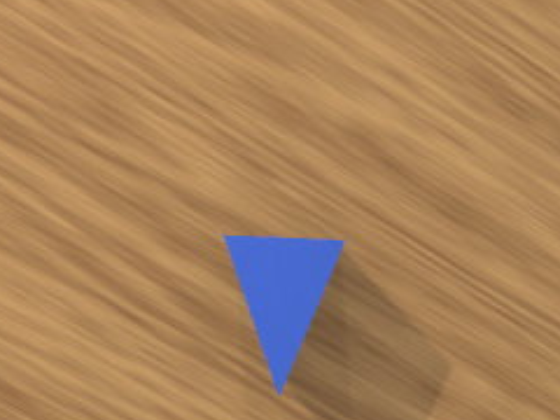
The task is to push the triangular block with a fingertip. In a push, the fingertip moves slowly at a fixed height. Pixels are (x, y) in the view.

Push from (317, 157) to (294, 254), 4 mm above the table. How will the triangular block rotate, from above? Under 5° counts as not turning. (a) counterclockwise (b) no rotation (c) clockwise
b
